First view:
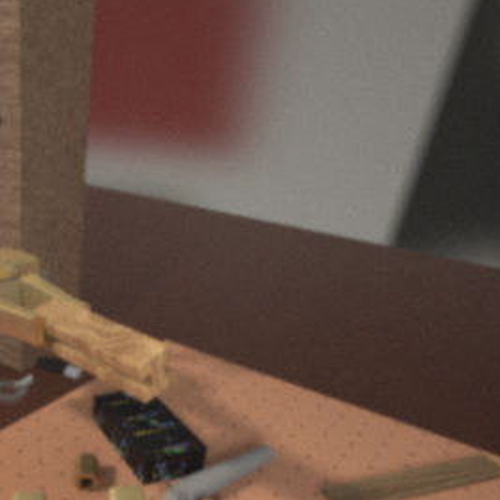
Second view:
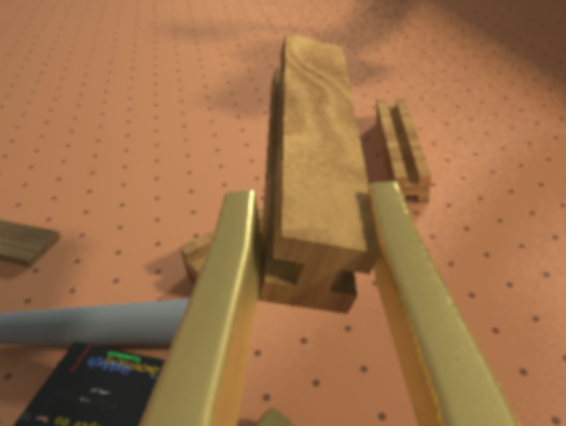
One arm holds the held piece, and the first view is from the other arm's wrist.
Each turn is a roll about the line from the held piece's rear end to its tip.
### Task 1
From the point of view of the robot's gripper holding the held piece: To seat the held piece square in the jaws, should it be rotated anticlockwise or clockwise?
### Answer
Anticlockwise
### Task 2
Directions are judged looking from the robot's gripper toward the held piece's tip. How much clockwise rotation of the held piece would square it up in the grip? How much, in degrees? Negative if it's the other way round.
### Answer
-19
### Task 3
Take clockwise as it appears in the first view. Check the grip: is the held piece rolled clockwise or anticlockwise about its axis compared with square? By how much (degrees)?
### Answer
19° anticlockwise
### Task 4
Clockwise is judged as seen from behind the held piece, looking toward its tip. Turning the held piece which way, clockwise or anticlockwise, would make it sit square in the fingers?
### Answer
Anticlockwise
